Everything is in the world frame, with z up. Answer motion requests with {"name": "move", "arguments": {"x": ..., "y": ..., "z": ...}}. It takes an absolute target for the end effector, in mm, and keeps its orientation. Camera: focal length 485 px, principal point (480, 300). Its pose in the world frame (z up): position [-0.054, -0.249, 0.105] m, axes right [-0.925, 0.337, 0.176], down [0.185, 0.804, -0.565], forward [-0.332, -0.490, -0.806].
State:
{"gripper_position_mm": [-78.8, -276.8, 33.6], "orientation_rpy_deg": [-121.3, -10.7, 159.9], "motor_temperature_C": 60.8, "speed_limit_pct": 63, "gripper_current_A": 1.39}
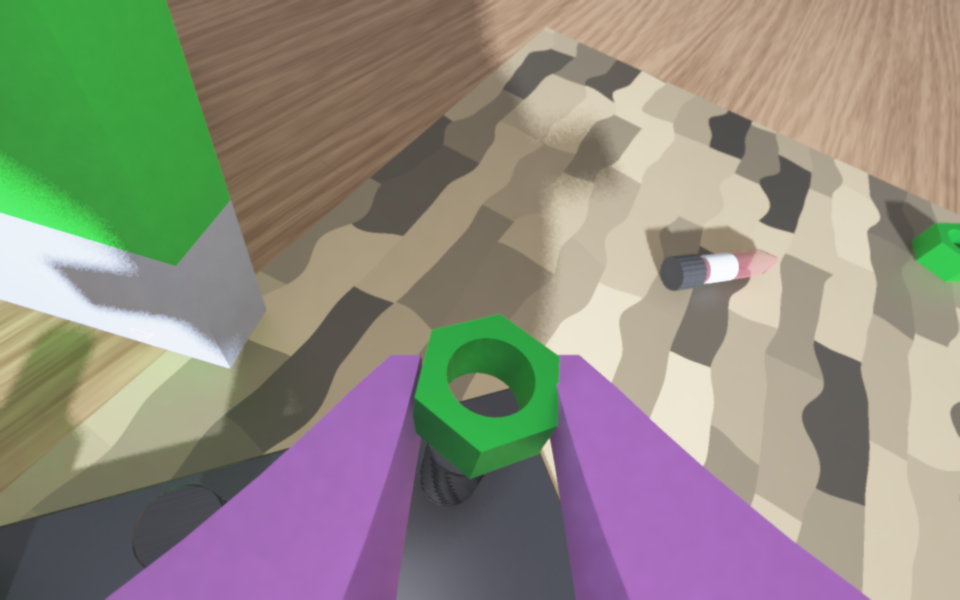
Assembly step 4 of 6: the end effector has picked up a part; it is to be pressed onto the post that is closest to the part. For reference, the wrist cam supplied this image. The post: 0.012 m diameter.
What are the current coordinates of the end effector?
[-78.8, -276.8, 33.6]

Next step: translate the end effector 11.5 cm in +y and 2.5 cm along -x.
{"name": "move", "arguments": {"x": -103.8, "y": -161.8, "z": 33.6}}
